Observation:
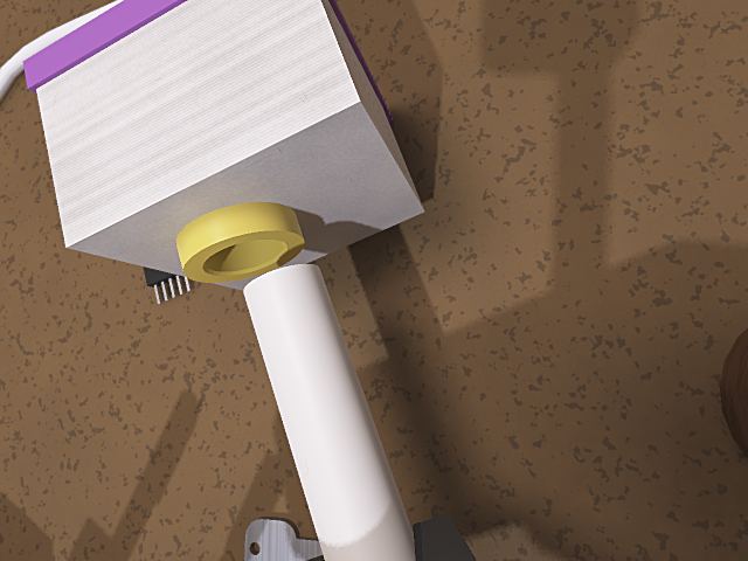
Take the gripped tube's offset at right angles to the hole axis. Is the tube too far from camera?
No
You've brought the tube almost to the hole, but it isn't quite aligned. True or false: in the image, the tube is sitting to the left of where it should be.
False
